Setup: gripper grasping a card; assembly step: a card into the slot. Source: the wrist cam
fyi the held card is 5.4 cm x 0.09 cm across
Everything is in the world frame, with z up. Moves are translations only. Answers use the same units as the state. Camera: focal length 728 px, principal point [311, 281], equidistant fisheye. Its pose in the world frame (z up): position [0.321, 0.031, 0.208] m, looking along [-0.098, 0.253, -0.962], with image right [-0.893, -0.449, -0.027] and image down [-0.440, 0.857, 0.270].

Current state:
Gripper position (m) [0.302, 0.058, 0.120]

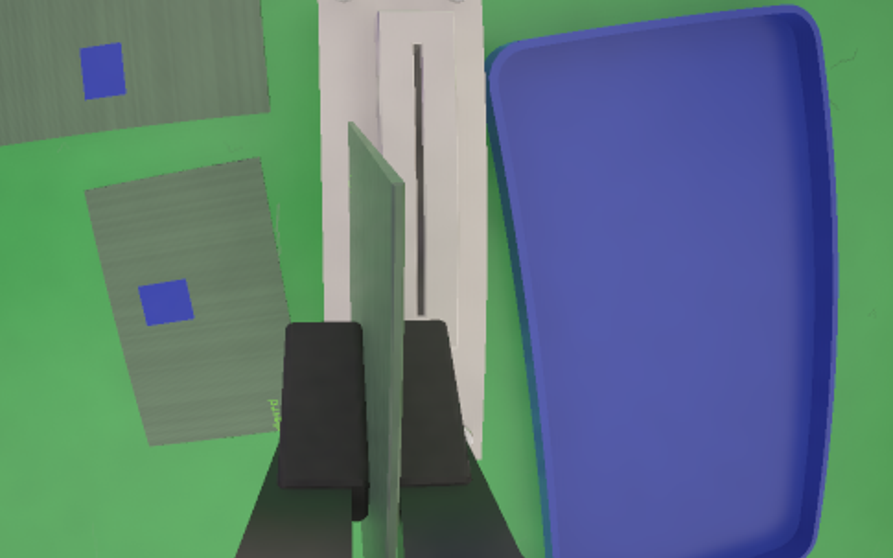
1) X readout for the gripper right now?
0.302

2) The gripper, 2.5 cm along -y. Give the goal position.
[0.302, 0.033, 0.120]
